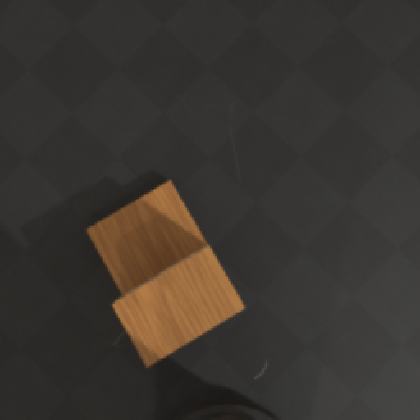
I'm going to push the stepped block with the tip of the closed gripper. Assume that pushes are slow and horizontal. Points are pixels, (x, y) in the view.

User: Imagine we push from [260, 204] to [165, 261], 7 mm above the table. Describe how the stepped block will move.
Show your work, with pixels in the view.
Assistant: In the view, it goes mostly left.
The center of mass is at [173, 287].
The push's line passes above the center of mass.
Pushing left, above the center of mass, turns it counterclockwise.
Answer: It slides, and turns counterclockwise by about 20° (seen from above).
